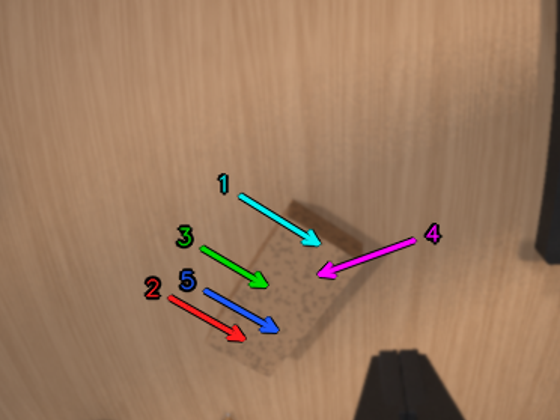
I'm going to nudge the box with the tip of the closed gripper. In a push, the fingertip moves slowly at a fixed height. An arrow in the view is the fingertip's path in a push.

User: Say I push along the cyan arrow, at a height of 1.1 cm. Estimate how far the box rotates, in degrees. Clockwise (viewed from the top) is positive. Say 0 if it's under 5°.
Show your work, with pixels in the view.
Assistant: The push goes from (241, 196) to (317, 243).
In the view, it goes mostly right.
The center of mass is at (278, 295).
The push's line passes above the center of mass.
Pushing right, above the center of mass, turns it clockwise.
Answer: 28
